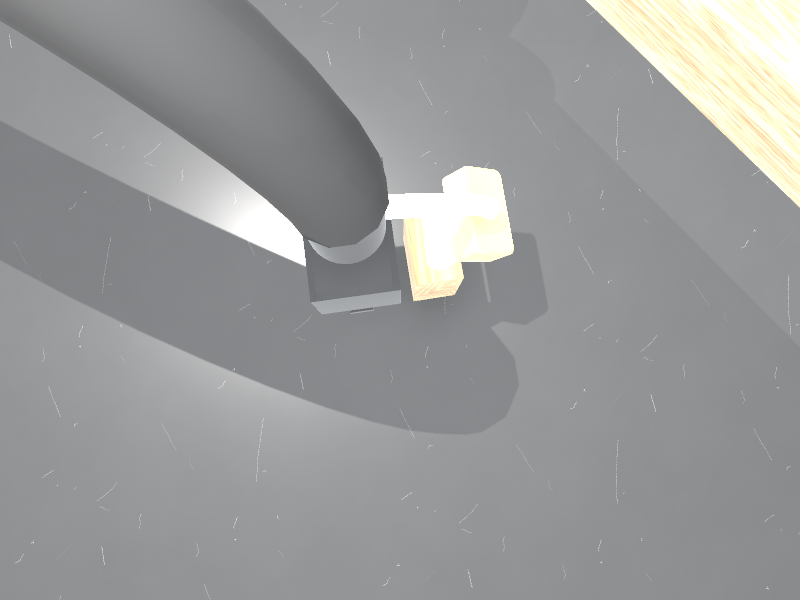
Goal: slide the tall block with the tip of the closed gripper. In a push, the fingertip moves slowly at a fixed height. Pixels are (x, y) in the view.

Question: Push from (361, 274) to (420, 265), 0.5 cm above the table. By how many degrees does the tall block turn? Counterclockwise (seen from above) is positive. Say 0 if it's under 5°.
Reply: 0
